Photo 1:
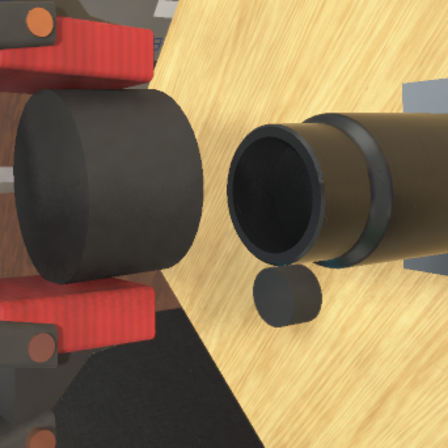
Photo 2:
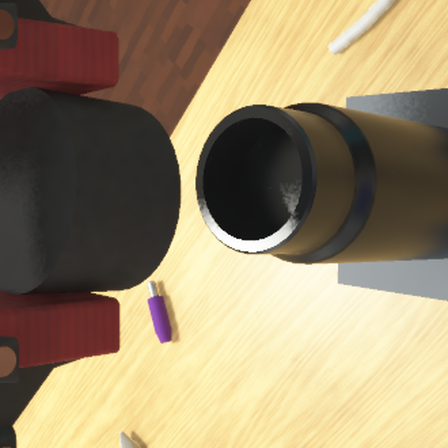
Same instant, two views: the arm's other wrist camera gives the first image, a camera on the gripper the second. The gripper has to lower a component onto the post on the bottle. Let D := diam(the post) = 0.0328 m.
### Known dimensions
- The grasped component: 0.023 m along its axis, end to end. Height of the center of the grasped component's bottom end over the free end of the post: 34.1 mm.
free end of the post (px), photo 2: (248, 179)
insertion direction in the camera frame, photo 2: [0.81, 0.04, 0.58]
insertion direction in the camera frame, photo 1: [0.89, -0.05, 0.46]

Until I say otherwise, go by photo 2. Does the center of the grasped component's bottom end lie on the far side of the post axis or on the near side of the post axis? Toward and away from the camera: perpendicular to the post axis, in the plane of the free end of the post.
far side

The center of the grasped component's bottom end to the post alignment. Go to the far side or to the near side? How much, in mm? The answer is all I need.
4 mm to the near side
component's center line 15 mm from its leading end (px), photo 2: (51, 192)
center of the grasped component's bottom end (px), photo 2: (115, 197)
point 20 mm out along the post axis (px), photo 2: (183, 174)

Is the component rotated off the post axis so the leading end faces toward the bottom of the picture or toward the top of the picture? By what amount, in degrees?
1° down
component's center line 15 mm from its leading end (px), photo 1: (83, 184)
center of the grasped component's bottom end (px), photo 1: (151, 179)
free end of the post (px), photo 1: (269, 195)

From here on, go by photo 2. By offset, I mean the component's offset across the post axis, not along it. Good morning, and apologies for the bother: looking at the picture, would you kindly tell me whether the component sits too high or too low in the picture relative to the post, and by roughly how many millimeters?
Too low, by 5 mm
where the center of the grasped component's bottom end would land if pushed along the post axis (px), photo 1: (281, 172)

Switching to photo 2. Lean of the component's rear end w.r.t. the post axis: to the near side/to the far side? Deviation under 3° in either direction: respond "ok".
ok
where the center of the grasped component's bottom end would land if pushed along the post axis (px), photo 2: (233, 202)
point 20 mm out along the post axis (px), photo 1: (197, 200)

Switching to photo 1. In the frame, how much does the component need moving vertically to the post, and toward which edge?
5 mm, toward the bottom edge

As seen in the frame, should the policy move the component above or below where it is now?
Below
